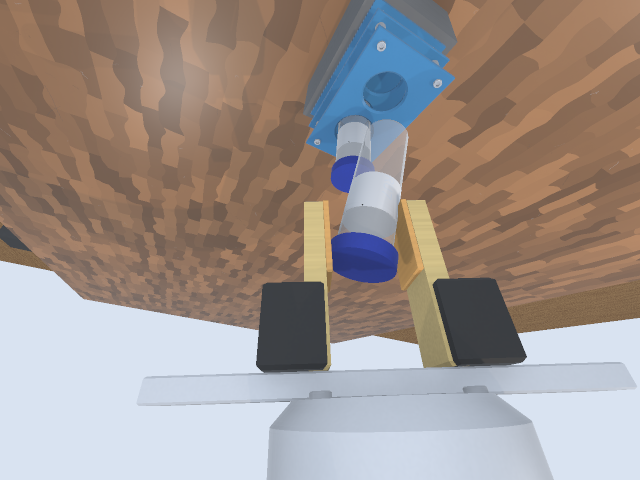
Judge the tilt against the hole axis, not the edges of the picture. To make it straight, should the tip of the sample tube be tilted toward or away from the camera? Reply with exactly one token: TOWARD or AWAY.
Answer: TOWARD
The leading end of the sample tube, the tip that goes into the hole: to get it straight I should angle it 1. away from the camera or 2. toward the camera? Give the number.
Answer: 2
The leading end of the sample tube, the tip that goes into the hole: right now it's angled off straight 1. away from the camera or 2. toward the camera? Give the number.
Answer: 1
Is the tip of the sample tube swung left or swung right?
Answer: It's swung right.
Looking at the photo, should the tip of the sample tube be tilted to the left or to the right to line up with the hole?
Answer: To the left.
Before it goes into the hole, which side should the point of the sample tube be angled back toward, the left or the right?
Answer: It should be angled back toward the left.
